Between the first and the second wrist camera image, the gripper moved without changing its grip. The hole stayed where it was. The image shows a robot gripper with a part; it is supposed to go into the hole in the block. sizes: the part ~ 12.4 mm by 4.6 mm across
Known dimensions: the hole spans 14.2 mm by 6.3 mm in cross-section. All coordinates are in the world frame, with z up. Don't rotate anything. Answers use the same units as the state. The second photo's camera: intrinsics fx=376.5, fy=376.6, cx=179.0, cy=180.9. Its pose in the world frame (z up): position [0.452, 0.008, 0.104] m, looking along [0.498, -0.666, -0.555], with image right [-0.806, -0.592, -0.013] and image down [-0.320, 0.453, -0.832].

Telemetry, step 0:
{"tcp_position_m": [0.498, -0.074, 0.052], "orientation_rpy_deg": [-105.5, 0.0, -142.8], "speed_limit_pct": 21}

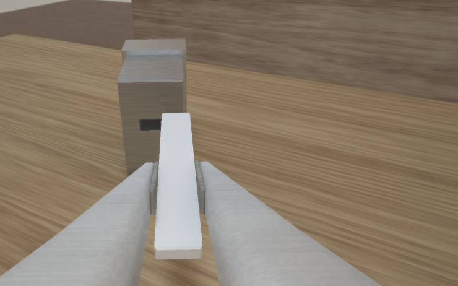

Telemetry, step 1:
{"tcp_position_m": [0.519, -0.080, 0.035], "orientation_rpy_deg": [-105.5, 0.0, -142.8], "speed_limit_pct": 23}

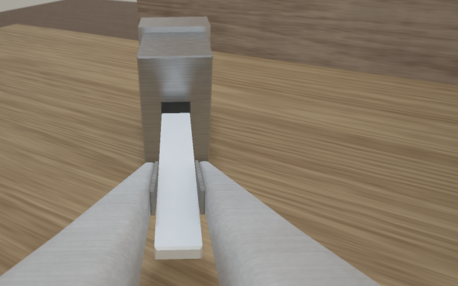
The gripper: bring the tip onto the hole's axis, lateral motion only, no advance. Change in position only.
[0.000, 0.000, -0.001]
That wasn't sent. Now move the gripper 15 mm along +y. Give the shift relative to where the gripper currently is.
[0.000, 0.015, 0.000]
